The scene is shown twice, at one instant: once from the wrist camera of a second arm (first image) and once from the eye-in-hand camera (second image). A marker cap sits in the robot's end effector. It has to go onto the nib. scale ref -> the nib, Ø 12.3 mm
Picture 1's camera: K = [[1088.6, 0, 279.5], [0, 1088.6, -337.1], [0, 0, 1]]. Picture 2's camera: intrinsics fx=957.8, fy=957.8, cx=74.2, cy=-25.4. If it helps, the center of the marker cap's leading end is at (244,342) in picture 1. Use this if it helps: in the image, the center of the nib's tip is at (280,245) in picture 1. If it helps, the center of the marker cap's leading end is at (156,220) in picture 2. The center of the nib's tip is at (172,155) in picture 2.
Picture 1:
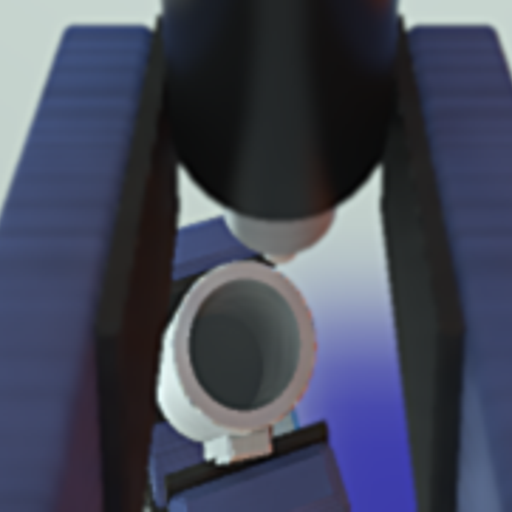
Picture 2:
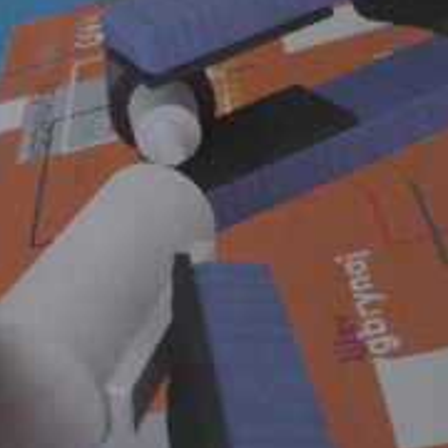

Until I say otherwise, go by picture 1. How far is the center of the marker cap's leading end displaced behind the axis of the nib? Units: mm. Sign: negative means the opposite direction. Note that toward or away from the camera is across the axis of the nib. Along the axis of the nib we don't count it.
+3.8
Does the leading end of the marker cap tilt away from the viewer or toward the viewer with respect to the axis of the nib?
toward
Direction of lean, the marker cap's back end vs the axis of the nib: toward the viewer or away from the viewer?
away
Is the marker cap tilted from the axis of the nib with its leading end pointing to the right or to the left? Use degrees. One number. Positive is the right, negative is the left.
+7
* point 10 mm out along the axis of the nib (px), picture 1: (280,301)
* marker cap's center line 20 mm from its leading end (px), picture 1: (227,358)
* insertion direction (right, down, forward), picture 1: [0.00, -0.86, -0.52]
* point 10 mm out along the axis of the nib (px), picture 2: (178,185)
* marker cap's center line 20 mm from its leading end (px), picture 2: (101,296)
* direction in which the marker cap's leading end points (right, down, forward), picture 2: [0.40, -0.21, 0.89]
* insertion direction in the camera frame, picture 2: [0.00, -0.26, 0.96]
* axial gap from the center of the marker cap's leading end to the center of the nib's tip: 25.4 mm
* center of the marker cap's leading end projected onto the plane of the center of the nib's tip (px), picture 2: (143,139)
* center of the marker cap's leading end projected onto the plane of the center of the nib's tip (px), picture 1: (240,210)
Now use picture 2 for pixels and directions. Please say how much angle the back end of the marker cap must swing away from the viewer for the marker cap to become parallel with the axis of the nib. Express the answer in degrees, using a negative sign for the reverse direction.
+6
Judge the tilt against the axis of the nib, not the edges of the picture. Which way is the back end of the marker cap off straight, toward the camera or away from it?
Toward the camera, by 6°.
